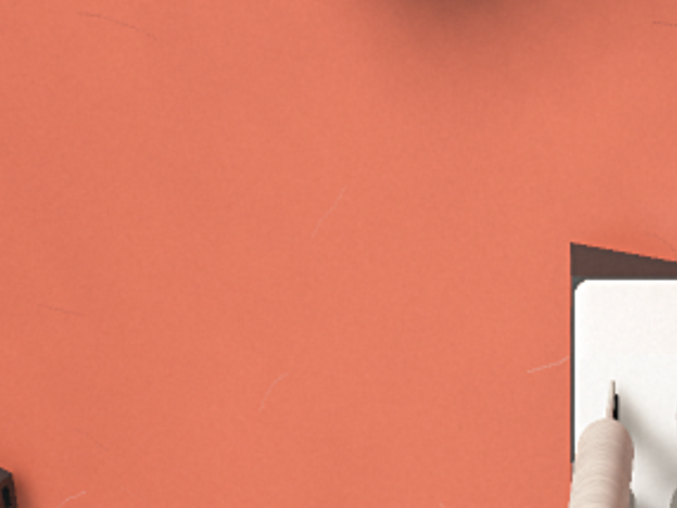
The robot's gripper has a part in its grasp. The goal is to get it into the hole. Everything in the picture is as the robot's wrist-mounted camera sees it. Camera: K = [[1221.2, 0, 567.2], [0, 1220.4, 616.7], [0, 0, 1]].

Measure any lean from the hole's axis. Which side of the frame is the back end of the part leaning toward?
Left
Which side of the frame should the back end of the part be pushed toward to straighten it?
Right
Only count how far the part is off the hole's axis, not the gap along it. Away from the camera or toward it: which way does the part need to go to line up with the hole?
away
